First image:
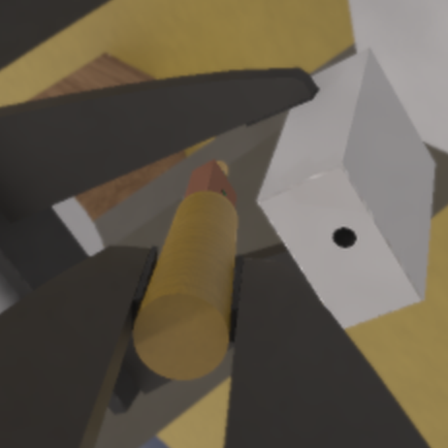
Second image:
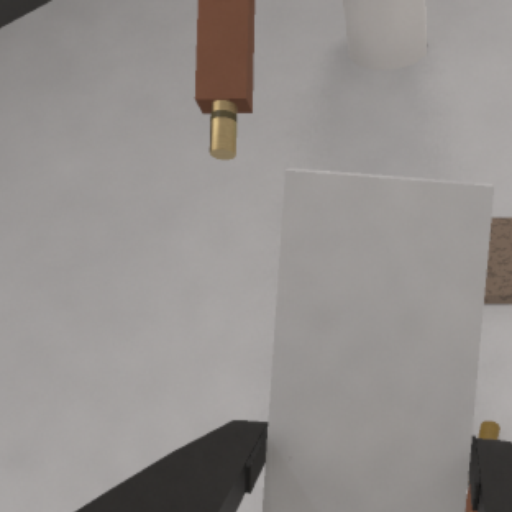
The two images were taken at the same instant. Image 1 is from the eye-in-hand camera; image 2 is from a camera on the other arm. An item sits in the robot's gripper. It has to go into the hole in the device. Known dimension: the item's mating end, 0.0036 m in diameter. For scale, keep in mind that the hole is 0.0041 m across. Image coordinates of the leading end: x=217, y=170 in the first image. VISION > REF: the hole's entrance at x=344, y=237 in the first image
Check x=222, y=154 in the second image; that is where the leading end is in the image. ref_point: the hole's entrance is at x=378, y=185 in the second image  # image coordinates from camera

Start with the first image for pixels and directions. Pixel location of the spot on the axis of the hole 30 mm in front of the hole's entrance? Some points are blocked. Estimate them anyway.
x=321, y=344
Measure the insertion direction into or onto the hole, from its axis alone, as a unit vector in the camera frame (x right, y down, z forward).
[0.25, -0.53, 0.81]
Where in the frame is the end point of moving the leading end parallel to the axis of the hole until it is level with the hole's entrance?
x=218, y=169
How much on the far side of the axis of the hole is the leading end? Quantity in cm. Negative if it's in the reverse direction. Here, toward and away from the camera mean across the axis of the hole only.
-0.53
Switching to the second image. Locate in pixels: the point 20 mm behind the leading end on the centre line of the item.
x=226, y=20
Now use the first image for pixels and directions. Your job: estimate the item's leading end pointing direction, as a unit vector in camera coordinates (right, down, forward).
[0.11, -0.36, 0.93]
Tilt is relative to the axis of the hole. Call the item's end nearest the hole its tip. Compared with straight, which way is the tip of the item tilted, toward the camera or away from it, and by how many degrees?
Away from the camera, 13°
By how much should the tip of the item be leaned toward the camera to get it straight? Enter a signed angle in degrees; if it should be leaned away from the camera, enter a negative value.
13°
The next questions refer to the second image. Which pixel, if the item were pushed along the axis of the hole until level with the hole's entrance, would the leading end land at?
x=222, y=159
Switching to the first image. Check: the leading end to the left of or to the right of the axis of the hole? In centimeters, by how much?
Left, 2.37 cm
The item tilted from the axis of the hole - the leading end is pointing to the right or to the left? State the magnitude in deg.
Left, 5°
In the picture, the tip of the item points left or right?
left
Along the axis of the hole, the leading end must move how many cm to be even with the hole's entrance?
0.06 cm
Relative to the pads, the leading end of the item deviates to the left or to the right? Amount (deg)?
0°
